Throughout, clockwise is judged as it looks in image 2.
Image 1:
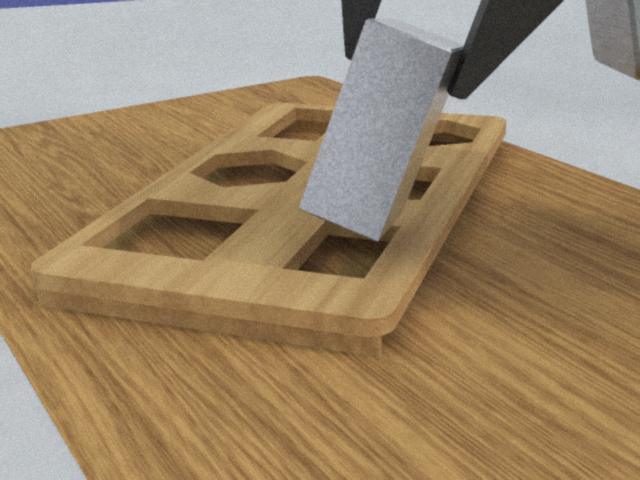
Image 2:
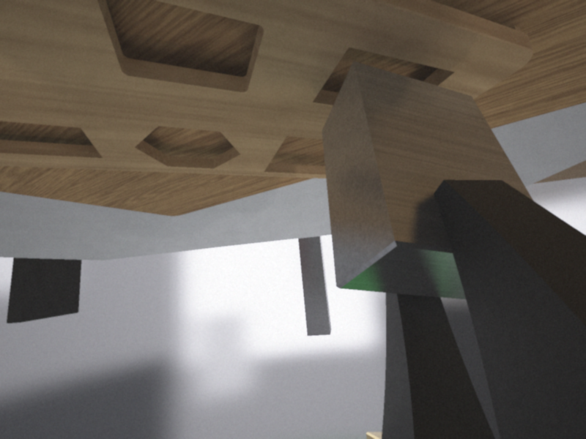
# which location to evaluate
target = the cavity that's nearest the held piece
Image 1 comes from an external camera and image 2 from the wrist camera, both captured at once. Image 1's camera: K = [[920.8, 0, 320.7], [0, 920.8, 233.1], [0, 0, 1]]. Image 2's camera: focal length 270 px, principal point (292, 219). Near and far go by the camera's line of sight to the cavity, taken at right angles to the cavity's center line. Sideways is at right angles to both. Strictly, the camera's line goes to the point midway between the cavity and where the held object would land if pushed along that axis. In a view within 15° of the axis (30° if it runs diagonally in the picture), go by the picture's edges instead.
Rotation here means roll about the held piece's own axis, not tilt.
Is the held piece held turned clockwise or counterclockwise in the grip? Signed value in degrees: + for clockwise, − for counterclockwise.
14
